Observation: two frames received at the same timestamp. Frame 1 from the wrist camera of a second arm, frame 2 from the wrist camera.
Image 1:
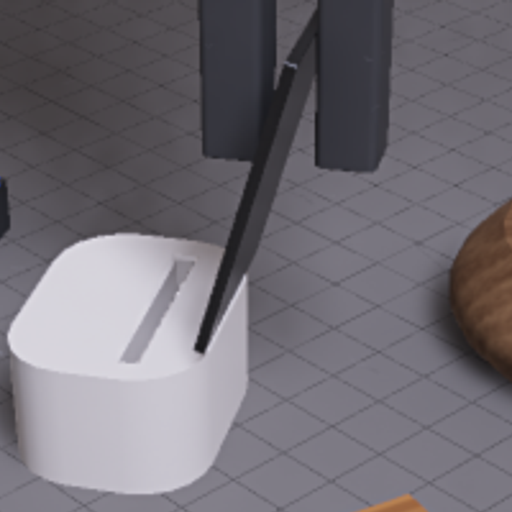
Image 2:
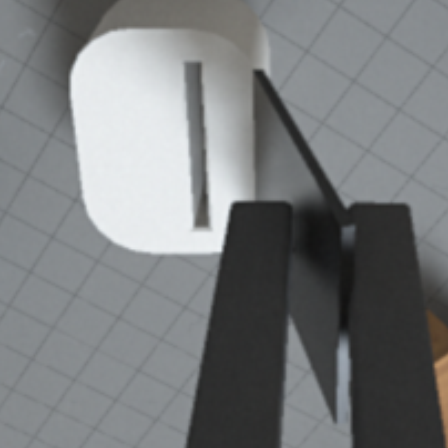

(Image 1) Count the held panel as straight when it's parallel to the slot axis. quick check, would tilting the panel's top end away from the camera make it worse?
no

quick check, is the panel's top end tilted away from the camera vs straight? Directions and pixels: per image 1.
no

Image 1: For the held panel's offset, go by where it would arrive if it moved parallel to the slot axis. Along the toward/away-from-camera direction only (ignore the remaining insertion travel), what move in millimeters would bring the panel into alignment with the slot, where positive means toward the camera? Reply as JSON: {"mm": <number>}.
{"mm": -2.9}

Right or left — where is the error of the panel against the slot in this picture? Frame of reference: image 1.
Right

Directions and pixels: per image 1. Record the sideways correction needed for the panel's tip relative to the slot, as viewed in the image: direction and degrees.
Right, 16°
